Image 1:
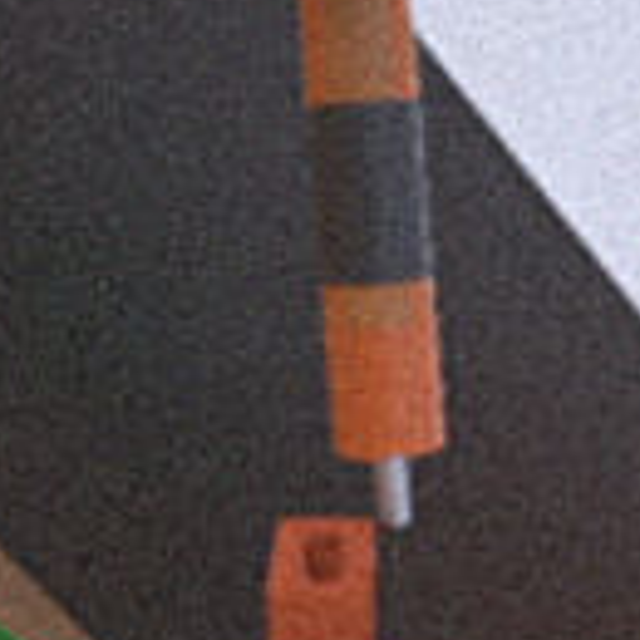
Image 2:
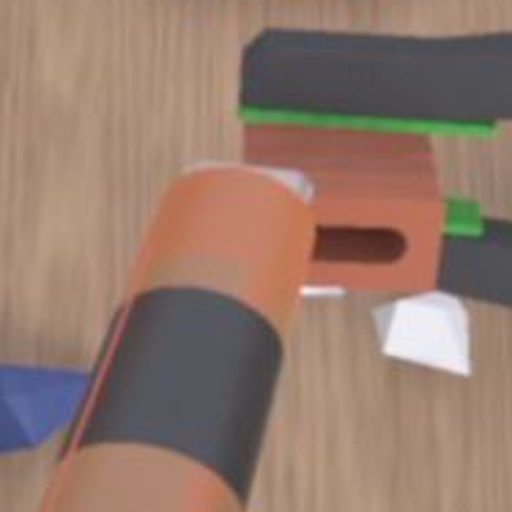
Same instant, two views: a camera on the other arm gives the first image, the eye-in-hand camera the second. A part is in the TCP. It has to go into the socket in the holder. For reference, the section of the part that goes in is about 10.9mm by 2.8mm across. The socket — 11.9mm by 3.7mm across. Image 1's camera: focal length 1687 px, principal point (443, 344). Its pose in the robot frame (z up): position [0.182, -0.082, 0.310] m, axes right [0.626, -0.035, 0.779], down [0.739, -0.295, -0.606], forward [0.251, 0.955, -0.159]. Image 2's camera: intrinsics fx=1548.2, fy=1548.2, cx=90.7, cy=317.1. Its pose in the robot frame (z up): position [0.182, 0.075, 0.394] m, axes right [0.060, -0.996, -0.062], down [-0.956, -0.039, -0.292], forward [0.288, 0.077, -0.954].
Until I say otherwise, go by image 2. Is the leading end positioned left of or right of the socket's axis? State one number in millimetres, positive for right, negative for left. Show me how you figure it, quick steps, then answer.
Leading end at (249, 179), socket at (339, 244)
Gap along the axis ≈ 1.0 mm
Pushed straight in, it lands at (249, 173)
Its miss has a component of 86.5 px left
Scale that way ≈ 11.59 px/mm
Offset = 86.5 / 11.59 = 7.5 mm
Answer: -7.5
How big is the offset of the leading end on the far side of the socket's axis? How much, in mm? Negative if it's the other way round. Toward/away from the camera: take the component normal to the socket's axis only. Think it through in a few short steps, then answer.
Image 2: leading end at (249, 179), socket at (339, 244)
Image 1: leading end at (394, 512), socket at (322, 556)
Let g be the gap along the axis, d the offset away from image 2's camera, and s the offset to the right in image 2
s ≈ -7.5 mm
In image 2 it looks -6.3 mm out along the axis: 0.51 g + 0.86 d + 0.05 s = -6.3
In image 1 it looks 4.2 mm out along the axis: 0.91 g - 0.03 d - 0.41 s = 4.2
Solving: g = 1.0 mm, d = -7.5 mm
Answer: -7.5
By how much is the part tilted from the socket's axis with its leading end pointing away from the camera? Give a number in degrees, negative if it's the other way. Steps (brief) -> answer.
Leading end at (249, 179)
30 mm back along its center line: (176, 405)
If it were straight, that would be at (248, 383)
The difference has a component of 23.6 px away from the camera
At about 11.61 px/mm, that's 23.6 / 11.61 = 2.0 mm
Its back end leans asin(2.0 / 30) = 4° that way, so its leading end points toward the camera
Answer: -4
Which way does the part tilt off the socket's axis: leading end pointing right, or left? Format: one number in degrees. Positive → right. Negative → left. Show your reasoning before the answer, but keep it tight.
Leading end at (249, 179)
30 mm back along its center line: (176, 405)
If it were straight, that would be at (248, 383)
The difference has a component of 74.9 px left
At about 14.29 px/mm, that's 74.9 / 14.29 = 5.2 mm
Its back end leans asin(5.2 / 30) = 10° that way, so its leading end points right
Answer: 10
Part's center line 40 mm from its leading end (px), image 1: (362, 103)
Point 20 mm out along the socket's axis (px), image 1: (322, 353)
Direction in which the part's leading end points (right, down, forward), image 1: [0.07, 0.99, 0.13]
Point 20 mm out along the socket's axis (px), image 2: (351, 375)
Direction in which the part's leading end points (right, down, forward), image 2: [0.25, -0.60, 0.76]
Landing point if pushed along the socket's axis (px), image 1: (393, 522)
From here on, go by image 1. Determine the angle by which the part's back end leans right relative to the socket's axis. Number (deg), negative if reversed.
-5
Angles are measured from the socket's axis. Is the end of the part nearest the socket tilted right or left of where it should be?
right
